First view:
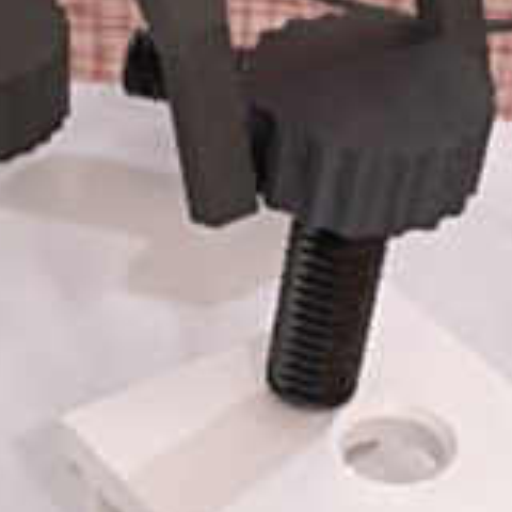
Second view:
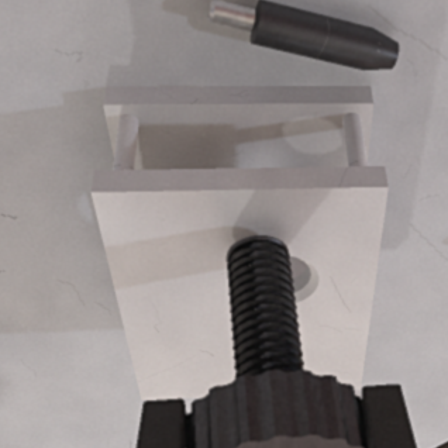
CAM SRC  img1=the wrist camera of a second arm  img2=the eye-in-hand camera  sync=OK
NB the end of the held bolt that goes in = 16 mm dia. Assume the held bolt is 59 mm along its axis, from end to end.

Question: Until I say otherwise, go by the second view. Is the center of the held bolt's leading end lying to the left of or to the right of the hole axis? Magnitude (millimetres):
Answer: Left, 5 mm
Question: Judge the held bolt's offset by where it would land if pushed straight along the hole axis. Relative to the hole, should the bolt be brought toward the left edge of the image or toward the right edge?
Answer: It should be brought toward the right edge.
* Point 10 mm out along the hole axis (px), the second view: (280, 311)
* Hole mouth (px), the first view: (393, 440)
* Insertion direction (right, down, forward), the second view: [-0.11, -0.77, 0.62]
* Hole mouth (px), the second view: (279, 281)
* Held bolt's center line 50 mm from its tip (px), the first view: (359, 132)
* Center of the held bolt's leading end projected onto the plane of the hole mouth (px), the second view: (257, 242)
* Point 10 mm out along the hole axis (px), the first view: (399, 394)
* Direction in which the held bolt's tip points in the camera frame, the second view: [-0.16, -0.81, 0.57]
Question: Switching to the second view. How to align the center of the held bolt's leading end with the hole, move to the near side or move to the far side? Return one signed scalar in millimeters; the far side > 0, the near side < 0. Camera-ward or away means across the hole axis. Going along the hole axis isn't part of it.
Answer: 16
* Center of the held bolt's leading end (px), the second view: (257, 253)
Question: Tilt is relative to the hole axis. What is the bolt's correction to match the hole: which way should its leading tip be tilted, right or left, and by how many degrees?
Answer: Right, 3 degrees
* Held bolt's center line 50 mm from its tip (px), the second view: (276, 437)
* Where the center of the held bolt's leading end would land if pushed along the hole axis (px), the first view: (308, 399)
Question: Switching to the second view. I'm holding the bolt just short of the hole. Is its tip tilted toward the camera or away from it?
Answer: Toward the camera.
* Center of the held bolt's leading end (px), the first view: (310, 382)
